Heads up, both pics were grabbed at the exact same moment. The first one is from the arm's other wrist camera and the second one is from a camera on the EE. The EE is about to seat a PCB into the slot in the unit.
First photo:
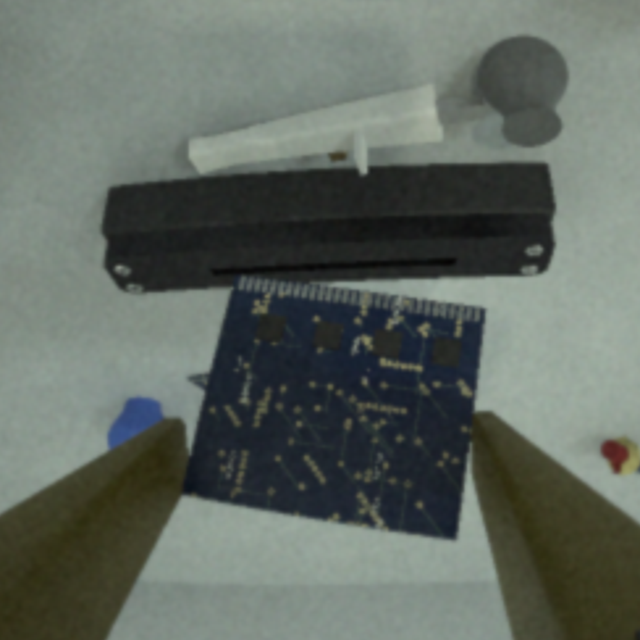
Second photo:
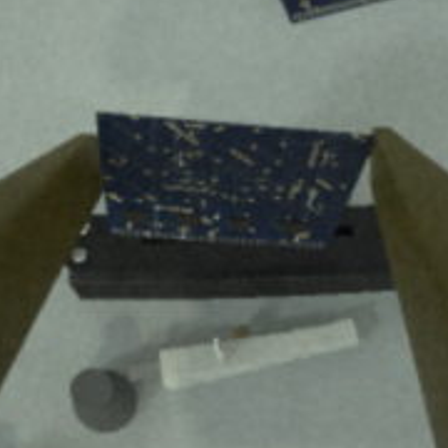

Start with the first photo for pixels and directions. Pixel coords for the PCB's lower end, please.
[358, 291]

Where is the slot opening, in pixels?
[332, 266]

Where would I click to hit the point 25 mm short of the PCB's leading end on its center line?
[340, 387]

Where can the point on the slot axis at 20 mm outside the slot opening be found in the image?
[331, 336]

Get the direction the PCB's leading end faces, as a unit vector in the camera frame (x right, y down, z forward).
[0.15, -0.93, 0.35]

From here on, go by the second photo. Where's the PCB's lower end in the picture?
[218, 240]

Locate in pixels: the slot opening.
[246, 235]

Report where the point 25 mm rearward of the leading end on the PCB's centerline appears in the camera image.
[225, 196]

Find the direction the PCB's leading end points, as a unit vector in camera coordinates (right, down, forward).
[-0.17, 0.61, 0.77]

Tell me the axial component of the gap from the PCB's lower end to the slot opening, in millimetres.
11.6 mm

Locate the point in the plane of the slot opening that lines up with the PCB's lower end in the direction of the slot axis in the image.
[223, 257]

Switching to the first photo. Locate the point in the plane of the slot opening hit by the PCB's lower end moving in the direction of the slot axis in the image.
[358, 250]

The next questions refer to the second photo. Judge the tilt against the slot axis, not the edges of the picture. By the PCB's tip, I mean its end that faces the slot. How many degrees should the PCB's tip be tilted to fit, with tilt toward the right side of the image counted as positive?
10.5°

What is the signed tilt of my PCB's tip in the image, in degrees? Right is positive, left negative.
-10.5°

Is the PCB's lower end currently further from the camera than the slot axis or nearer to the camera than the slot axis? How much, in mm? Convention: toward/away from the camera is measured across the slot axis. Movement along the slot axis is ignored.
nearer, 5.6 mm

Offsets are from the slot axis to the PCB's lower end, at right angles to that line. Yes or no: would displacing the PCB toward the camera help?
No

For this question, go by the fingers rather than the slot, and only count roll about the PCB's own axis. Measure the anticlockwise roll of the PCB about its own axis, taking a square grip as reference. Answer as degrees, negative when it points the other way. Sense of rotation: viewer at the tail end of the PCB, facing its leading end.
0.0

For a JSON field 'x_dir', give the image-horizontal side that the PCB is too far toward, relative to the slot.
left

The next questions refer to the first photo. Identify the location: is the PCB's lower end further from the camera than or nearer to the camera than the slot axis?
nearer
